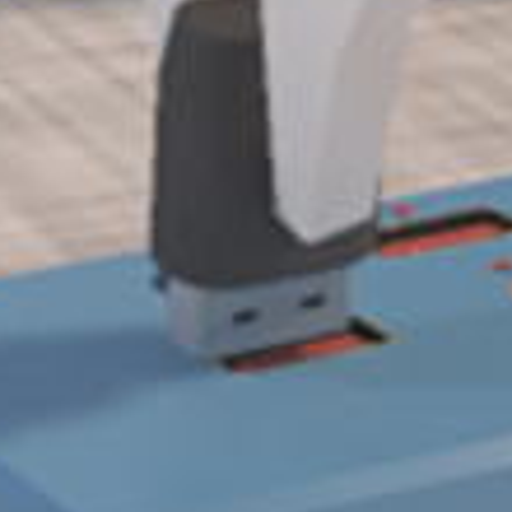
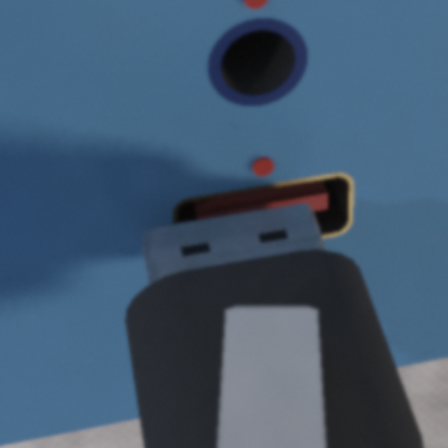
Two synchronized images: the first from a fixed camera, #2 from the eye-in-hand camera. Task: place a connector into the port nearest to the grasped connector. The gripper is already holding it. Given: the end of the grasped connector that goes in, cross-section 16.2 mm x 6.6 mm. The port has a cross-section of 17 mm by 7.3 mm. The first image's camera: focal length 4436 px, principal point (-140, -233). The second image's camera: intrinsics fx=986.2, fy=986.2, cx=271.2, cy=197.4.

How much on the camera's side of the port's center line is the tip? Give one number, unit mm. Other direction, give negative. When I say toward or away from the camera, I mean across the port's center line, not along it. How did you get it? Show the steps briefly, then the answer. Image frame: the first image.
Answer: The first image: tip at (257, 330), port at (296, 344)
The second image: tip at (228, 237), port at (265, 217)
Let g be the gap along the axis, d the offset away from the first image's camera, and s the offset to the right in the first image
s ≈ -3.5 mm
In the first image it looks 1.1 mm out along the axis: 0.93 g + 0.38 d = 1.1
In the second image it looks 0.7 mm out along the axis: 0.68 g - 0.53 d + 0.51 s = 0.7
Solving: g = 2.0 mm, d = -2.1 mm
Answer: 2.1

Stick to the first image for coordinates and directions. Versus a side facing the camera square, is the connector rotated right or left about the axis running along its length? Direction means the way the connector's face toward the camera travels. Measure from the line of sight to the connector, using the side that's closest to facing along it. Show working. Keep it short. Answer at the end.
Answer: Across its tip, its midline runs from (180, 347) to (333, 314)
Square to the camera, that would run from (168, 324) to (347, 337)
So it's rolled about 33° right
Answer: right

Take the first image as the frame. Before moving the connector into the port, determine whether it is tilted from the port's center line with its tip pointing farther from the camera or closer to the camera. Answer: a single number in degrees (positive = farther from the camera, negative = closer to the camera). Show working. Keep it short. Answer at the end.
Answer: Tip at (257, 330)
20 mm back along its center line: (269, 130)
If it were straight, that would be at (258, 122)
The difference has a component of 6.6 px closer to the camera
At about 3.72 px/mm, that's 6.6 / 3.72 = 1.8 mm
Its back end leans asin(1.8 / 20) = 5° that way, so its tip points farther from the camera
Answer: 5

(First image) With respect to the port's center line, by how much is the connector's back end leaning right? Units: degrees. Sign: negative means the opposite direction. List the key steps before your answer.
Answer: Tip at (257, 330)
20 mm back along its center line: (269, 130)
If it were straight, that would be at (258, 122)
The difference has a component of 11.0 px right
At about 11.23 px/mm, that's 11.0 / 11.23 = 1.0 mm
Its back end leans asin(1.0 / 20) = 3° that way, so its tip points left
Answer: 3
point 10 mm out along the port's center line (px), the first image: (296, 241)
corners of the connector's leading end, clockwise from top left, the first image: (162, 332), (314, 299), (352, 329), (199, 363)
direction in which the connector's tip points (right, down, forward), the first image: [-0.02, 0.94, 0.34]
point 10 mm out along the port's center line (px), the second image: (289, 288)
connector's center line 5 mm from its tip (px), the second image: (238, 277)
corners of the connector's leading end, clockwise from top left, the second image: (139, 228), (311, 199), (310, 246), (147, 274)
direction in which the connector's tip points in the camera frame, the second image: [-0.22, -0.70, 0.68]
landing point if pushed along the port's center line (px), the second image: (224, 223)
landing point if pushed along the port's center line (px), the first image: (257, 351)

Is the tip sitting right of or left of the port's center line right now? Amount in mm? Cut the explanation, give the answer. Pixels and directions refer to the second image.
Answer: 4.0 mm left

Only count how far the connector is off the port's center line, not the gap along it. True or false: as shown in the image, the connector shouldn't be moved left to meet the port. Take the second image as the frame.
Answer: True
